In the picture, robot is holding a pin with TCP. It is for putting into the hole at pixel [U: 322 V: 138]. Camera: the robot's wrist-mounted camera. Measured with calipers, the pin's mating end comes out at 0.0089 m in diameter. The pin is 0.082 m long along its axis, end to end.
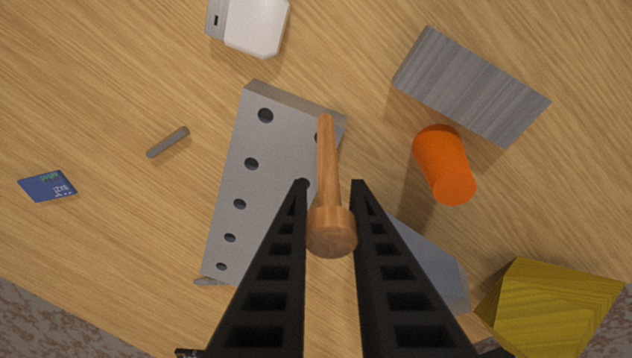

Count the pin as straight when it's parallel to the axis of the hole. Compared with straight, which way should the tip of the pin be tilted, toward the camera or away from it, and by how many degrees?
Away from the camera, 4°
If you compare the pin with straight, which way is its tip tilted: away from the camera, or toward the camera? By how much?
Toward the camera, 4 degrees
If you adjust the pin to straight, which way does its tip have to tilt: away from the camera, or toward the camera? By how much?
Away from the camera, 4 degrees
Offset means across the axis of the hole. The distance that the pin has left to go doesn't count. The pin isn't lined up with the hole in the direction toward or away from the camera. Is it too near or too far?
Too near
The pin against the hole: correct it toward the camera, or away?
away
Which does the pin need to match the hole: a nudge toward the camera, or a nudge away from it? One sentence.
It needs a nudge away from the camera.
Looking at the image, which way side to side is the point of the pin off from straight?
Left
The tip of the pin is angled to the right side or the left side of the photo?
It is angled to the left side.
